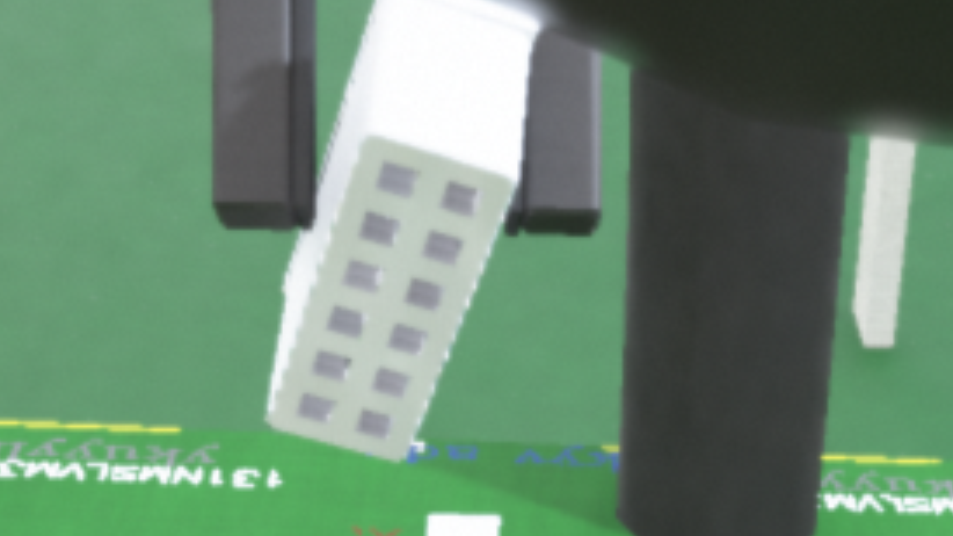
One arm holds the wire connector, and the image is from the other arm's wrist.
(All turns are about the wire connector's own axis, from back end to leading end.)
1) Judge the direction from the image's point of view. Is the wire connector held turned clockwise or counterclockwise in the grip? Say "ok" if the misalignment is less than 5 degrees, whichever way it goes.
clockwise
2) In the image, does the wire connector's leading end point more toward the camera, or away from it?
toward
